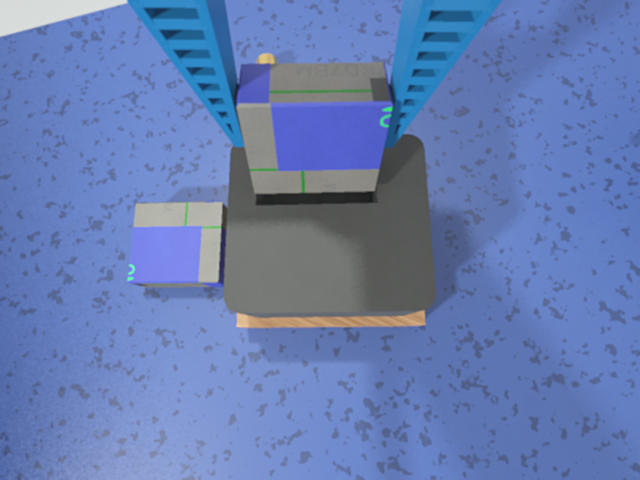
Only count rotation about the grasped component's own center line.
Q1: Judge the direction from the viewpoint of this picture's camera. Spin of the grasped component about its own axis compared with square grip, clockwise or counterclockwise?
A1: Counterclockwise
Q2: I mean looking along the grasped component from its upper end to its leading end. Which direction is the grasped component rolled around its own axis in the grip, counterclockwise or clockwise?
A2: Counterclockwise
